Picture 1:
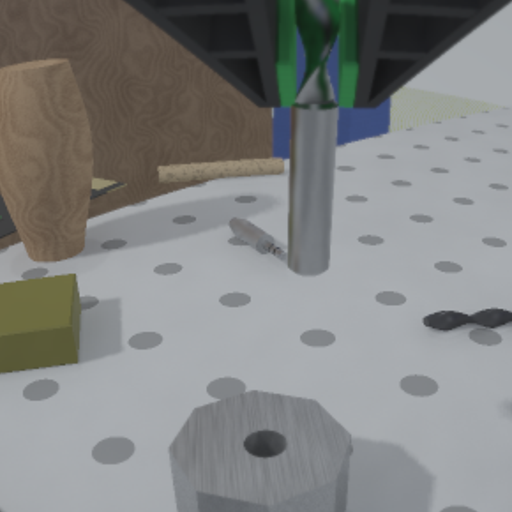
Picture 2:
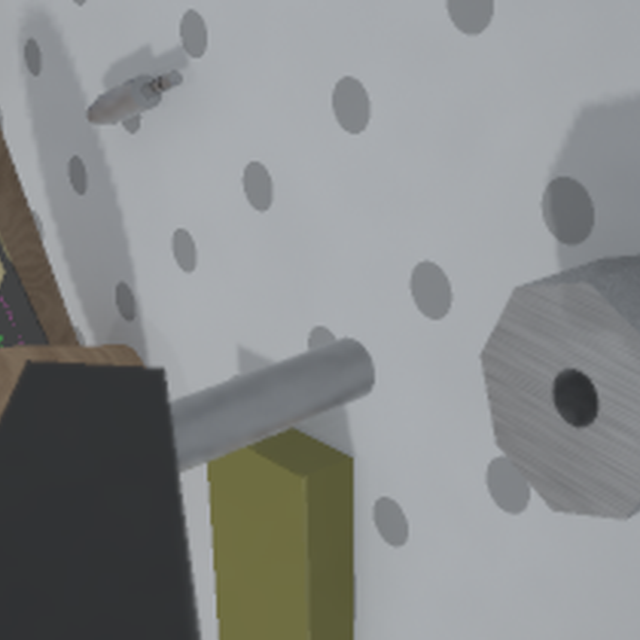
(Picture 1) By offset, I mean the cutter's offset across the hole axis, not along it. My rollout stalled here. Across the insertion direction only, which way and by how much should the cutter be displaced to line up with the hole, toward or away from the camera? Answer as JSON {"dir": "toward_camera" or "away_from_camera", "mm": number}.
{"dir": "toward_camera", "mm": 12.0}
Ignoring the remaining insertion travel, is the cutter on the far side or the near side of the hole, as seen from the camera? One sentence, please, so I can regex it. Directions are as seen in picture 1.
It is on the far side.
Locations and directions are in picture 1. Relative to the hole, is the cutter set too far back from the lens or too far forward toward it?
Too far back from the lens, 12.0 mm.
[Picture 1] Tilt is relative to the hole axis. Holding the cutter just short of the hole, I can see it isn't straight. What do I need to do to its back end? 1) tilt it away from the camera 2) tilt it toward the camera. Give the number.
1
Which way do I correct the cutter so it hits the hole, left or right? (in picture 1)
left
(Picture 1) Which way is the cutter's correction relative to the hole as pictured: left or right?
Left
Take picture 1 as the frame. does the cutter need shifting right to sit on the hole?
no
